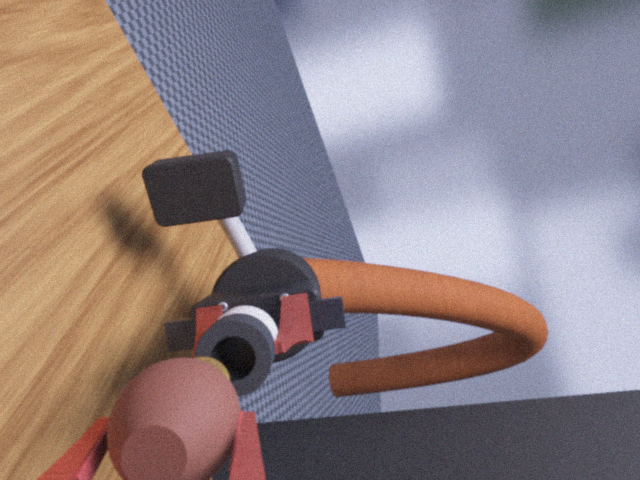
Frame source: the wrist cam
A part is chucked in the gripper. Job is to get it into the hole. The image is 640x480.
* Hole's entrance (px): (233, 358)
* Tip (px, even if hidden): (204, 381)
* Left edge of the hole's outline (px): (210, 358)
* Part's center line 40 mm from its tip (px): (158, 451)
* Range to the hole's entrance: 16.4 cm
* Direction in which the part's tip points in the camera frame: [-0.04, -0.02, 1.00]
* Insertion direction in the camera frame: [-0.02, -0.03, 1.00]
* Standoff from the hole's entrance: 28 mm
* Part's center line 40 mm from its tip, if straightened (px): (153, 452)
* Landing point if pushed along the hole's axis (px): (223, 354)
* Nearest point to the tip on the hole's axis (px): (215, 387)
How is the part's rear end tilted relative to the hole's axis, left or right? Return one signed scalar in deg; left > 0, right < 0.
-1
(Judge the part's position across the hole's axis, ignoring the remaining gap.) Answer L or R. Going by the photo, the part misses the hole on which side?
L
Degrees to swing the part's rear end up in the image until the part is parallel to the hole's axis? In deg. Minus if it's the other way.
0
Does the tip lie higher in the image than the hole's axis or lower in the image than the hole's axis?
Higher
